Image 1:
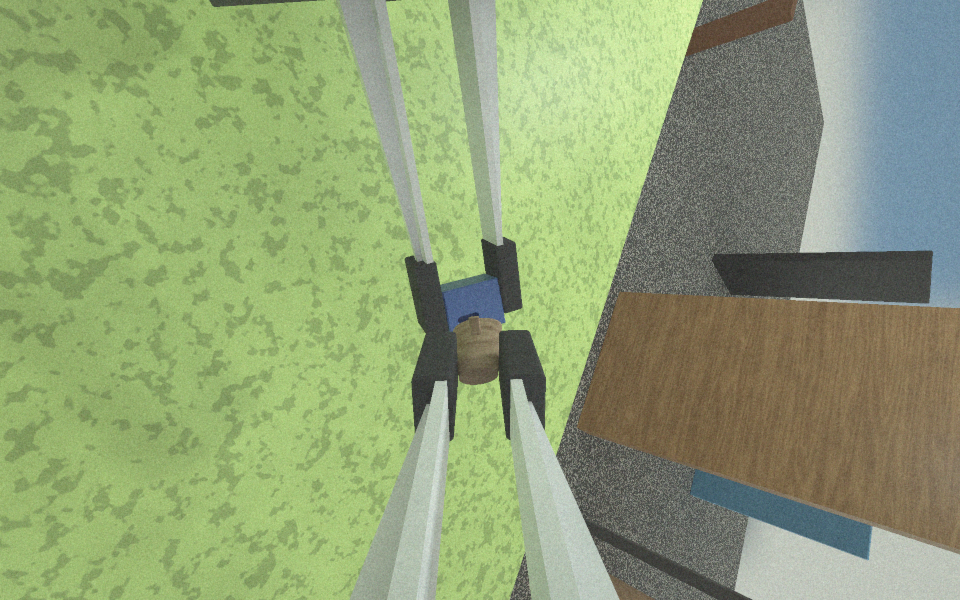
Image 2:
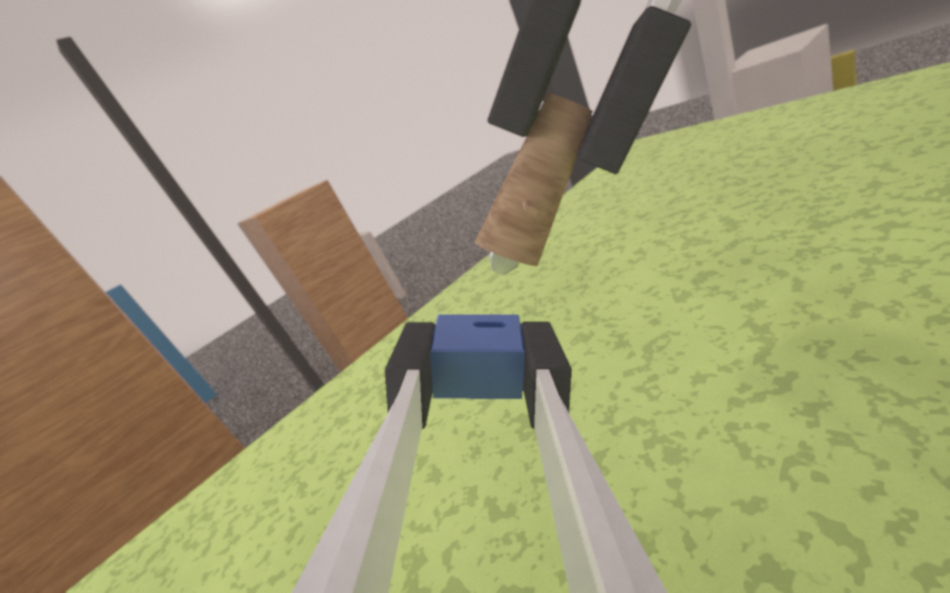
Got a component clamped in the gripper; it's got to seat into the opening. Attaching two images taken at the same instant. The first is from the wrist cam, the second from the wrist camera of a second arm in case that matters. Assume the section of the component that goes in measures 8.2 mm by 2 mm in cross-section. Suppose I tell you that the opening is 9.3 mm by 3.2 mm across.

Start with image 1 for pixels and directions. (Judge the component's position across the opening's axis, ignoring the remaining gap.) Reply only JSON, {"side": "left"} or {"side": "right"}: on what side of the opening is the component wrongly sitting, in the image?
{"side": "left"}
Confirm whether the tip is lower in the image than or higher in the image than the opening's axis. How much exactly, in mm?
1.9 mm higher
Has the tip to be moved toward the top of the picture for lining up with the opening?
no
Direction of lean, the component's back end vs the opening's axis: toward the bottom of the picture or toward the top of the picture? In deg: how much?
6° down
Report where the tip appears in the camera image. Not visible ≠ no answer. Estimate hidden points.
(477, 323)
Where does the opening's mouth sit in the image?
(469, 318)
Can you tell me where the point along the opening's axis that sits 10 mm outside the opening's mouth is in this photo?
(477, 323)
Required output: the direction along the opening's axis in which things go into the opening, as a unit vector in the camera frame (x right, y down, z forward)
[-0.35, -0.17, 0.92]
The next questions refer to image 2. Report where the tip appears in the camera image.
(498, 272)
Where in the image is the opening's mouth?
(489, 324)
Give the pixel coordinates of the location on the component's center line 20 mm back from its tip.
(528, 201)
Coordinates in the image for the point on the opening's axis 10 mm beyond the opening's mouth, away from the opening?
(490, 292)
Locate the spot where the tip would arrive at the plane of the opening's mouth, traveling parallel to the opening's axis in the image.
(497, 328)
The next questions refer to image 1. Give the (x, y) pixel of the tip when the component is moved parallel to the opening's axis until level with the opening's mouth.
(462, 314)
